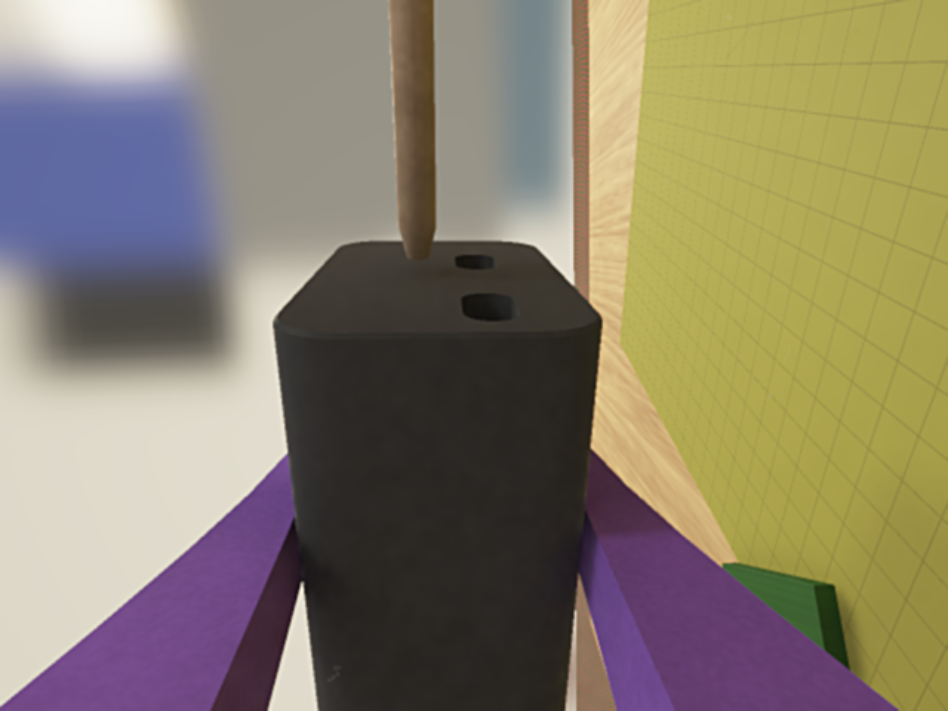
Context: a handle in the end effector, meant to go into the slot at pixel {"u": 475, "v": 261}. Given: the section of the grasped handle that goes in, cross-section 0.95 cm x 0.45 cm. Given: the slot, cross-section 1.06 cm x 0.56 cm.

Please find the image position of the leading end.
[418, 253]

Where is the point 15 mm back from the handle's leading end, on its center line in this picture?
[414, 123]

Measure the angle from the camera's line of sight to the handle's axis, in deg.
73

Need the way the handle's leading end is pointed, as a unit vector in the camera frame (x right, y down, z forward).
[-0.02, 0.89, 0.45]

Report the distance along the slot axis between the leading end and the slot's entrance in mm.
2.5 mm

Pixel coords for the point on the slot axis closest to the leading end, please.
[475, 243]

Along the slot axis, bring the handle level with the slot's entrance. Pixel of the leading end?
[418, 272]

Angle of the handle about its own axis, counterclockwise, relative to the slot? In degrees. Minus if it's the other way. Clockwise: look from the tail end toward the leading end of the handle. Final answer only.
1

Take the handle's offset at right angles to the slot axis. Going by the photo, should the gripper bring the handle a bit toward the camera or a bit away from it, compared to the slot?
A bit away from the camera, 7.3 mm.

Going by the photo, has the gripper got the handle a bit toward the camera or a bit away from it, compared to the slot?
A bit toward the camera, 7.3 mm.

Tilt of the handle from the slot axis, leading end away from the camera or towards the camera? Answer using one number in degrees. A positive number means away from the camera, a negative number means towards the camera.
6

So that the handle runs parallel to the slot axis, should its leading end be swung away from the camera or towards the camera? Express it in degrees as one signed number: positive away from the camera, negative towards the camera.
-6
